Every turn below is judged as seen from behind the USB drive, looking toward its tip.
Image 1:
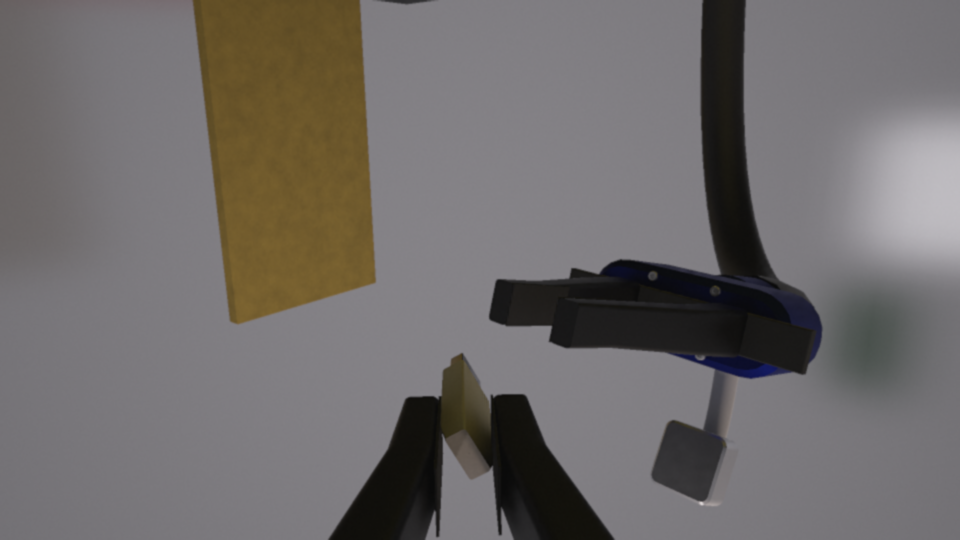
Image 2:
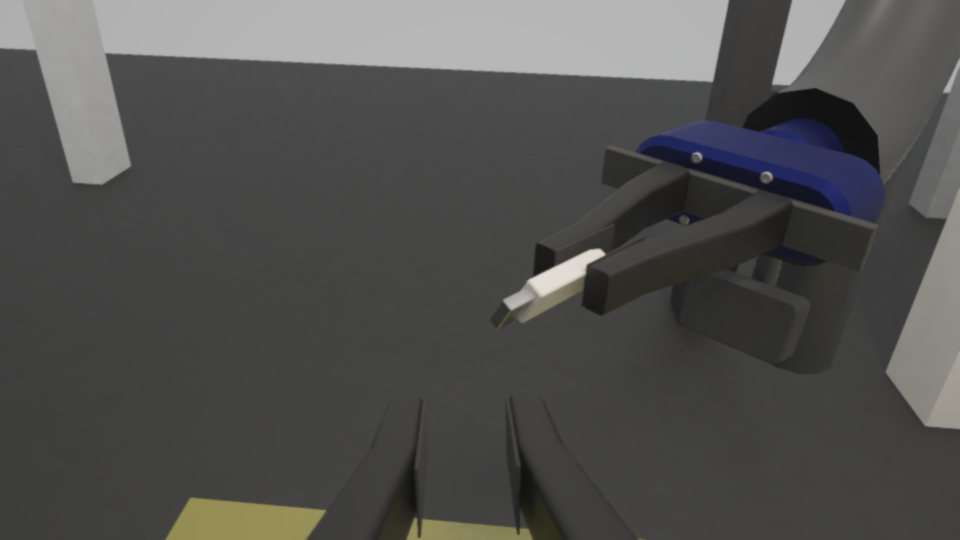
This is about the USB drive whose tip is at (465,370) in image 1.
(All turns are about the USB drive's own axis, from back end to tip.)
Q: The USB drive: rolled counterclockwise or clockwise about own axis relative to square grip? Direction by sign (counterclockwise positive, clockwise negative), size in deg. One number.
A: +28
